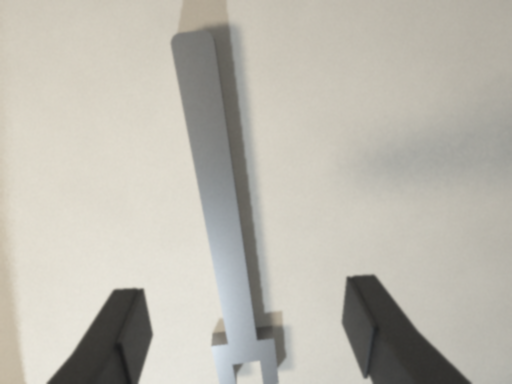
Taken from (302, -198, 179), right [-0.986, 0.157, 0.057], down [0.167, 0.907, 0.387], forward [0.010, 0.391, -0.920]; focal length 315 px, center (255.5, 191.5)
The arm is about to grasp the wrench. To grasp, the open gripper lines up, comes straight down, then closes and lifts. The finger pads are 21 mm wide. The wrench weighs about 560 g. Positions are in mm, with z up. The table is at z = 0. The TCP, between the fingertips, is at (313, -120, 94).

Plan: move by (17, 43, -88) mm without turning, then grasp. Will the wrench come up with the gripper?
Yes.

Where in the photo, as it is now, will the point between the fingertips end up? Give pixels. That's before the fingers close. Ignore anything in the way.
(229, 263)

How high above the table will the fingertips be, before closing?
6 mm

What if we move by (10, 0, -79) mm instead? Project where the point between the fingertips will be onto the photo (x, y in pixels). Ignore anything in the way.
(225, 210)

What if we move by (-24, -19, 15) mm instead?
(323, 277)

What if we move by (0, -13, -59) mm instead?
(239, 200)

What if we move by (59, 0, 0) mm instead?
(80, 333)

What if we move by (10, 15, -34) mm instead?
(229, 280)

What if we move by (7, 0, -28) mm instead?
(230, 261)

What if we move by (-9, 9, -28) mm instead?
(268, 270)

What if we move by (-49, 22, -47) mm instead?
(347, 257)
